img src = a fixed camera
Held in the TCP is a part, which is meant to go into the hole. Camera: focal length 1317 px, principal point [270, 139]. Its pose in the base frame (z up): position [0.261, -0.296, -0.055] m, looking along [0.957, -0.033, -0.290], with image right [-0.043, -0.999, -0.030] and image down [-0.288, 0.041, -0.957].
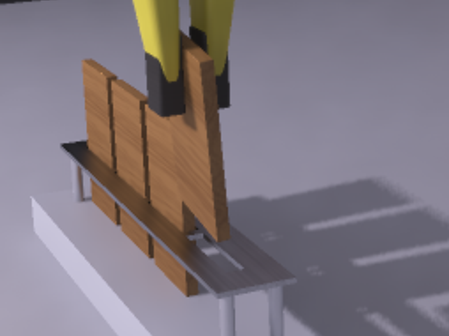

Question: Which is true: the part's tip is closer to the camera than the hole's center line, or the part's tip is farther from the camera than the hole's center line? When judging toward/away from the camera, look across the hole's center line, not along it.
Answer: Closer
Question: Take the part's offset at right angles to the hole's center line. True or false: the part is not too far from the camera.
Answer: True
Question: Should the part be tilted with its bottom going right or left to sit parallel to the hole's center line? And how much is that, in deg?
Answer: Left, 3°
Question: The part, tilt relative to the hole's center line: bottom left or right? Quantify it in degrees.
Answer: Right, 3°
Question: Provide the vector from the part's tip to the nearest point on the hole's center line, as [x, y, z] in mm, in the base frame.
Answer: [3.7, -3.0, 0.0]
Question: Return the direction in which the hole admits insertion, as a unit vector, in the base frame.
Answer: [0.00, 0.00, -1.00]
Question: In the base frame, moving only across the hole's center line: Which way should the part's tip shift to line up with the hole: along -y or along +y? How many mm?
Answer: -y, 3.0 mm
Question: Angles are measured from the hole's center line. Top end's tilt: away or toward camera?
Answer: toward
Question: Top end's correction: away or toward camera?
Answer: away
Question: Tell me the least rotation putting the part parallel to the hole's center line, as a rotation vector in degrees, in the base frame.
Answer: [3, 10, 0]
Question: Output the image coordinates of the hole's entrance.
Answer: [214, 251]
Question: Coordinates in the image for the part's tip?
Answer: [203, 217]
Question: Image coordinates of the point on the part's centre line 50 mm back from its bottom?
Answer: [190, 86]
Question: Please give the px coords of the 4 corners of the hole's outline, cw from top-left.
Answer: [185, 236], [203, 233], [244, 268], [225, 272]
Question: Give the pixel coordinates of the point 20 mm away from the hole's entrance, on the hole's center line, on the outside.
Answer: [211, 198]
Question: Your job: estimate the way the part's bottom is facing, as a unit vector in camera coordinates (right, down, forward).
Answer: [0.07, 0.89, 0.46]
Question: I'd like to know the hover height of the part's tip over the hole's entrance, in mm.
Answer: 14.5 mm
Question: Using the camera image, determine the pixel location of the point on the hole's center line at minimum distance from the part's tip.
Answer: [212, 213]
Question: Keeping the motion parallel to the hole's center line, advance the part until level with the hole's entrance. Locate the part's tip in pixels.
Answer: [205, 256]
